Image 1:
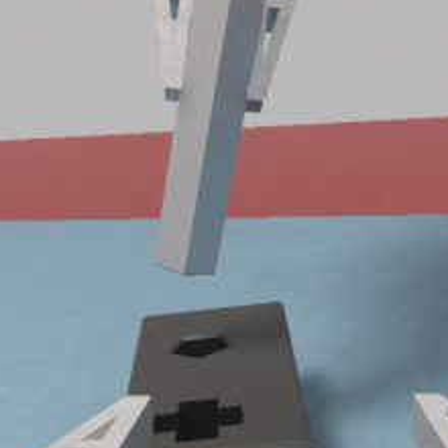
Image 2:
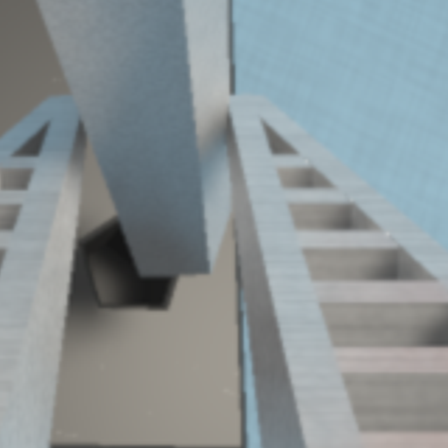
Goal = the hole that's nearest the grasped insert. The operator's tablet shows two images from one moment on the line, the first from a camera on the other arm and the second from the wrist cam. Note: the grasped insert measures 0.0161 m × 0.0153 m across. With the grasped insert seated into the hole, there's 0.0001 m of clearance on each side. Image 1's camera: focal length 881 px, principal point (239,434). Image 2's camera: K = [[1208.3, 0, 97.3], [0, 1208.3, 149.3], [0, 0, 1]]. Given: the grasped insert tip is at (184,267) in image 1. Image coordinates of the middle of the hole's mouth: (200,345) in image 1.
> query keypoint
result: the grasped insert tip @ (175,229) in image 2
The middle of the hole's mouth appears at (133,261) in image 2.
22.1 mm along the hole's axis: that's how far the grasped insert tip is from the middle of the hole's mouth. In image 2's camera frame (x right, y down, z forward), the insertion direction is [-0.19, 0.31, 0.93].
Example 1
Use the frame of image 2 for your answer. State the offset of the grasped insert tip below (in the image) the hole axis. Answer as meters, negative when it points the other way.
0.0002
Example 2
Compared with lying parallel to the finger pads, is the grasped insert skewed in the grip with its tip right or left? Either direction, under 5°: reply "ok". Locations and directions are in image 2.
ok
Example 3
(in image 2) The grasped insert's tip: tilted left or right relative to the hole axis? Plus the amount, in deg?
17.0° right
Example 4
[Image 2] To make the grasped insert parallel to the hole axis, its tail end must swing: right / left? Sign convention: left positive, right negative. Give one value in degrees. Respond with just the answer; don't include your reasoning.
-17.0
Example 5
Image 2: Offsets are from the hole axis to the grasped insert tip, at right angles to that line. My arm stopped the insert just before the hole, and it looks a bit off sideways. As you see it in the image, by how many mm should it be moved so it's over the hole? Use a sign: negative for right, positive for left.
+1.3 mm
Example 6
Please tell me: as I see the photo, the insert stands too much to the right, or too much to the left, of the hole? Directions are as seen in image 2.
Too much to the right
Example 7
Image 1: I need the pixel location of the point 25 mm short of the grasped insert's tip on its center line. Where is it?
(200,171)
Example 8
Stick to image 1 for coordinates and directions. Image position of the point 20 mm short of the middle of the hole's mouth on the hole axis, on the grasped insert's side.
(190,274)
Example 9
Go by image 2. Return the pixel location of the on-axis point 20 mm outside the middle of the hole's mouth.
(162,231)
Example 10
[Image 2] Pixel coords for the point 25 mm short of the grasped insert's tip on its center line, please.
(165,181)
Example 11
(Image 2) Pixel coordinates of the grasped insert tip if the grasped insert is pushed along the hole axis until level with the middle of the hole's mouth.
(141,262)
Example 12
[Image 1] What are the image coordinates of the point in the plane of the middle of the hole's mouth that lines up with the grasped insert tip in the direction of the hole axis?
(195,345)
